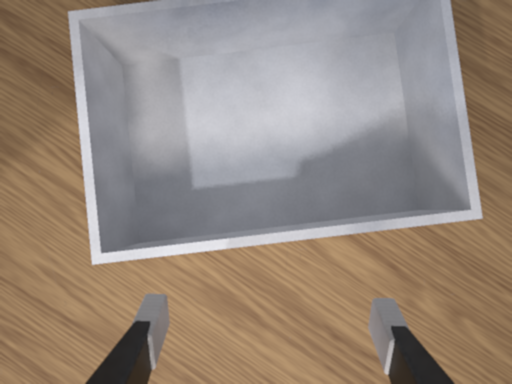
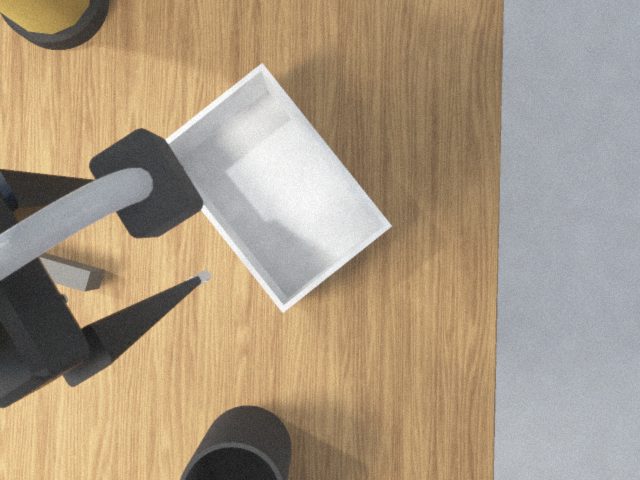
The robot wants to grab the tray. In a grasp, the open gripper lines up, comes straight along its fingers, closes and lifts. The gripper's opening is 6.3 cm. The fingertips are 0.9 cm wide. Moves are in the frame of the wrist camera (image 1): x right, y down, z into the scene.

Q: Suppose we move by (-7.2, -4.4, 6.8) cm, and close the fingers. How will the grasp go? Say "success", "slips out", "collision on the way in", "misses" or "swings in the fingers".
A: success
